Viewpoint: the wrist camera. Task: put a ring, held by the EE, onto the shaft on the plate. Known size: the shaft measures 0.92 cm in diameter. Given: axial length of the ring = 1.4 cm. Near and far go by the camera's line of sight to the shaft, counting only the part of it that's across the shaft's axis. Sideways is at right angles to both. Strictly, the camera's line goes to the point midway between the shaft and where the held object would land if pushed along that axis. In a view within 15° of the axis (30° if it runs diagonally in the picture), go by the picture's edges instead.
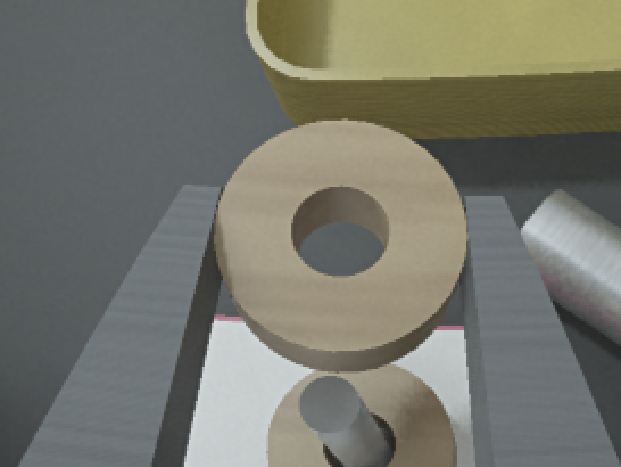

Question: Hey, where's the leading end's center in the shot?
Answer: (342, 263)

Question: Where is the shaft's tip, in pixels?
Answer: (329, 404)

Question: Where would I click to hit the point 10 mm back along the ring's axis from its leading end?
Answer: (340, 240)

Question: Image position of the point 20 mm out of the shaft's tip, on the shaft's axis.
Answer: (304, 370)

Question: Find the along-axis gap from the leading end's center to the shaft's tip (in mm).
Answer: 13.1 mm

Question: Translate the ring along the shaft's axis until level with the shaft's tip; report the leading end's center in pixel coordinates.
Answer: (354, 292)

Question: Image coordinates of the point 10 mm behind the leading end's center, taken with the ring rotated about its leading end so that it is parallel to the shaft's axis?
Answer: (331, 236)

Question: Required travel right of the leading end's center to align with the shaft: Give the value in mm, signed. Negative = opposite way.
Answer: -11.5

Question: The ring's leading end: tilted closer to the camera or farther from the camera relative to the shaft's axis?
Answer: farther

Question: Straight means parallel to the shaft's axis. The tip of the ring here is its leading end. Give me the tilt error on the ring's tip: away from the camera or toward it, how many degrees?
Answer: Away from the camera, 6°

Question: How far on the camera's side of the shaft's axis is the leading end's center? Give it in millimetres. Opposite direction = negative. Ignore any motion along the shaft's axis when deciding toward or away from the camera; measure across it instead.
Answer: -14.7

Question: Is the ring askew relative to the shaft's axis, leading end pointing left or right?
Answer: left

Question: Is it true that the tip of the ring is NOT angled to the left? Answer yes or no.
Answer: no
